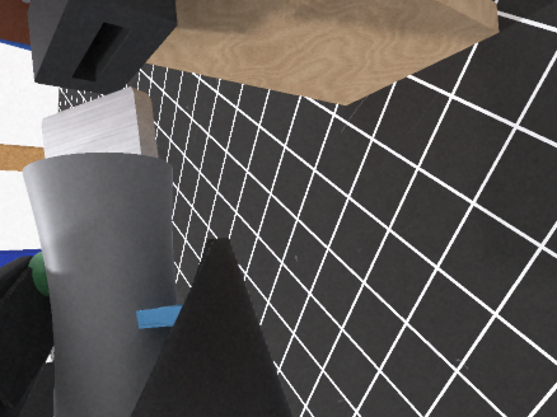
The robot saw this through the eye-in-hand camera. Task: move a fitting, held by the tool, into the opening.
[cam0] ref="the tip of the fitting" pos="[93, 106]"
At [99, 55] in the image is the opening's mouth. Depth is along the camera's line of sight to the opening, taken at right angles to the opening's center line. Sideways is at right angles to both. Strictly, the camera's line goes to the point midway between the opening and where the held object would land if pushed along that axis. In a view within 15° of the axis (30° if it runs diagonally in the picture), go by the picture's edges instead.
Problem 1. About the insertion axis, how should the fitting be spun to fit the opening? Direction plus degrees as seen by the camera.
CCW 28°

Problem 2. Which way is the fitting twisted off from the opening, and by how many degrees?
Clockwise, 28°

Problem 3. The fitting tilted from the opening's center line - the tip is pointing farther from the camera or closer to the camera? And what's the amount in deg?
2° farther

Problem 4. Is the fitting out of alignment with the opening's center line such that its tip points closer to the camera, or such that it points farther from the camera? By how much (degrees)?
2° farther

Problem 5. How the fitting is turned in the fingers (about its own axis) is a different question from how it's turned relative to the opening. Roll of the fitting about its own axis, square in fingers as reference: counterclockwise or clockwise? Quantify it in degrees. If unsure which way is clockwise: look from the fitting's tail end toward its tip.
19° counterclockwise

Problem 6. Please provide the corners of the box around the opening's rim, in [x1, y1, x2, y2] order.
[71, 22, 132, 81]

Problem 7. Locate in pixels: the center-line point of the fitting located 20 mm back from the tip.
[109, 233]

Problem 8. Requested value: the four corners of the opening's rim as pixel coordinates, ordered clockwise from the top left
[103, 22], [132, 29], [95, 81], [71, 77]

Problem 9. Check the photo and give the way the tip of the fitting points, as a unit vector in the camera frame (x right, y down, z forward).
[-0.12, -0.99, 0.01]

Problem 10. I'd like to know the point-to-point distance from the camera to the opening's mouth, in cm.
8.3 cm

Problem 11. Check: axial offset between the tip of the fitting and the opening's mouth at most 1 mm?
No
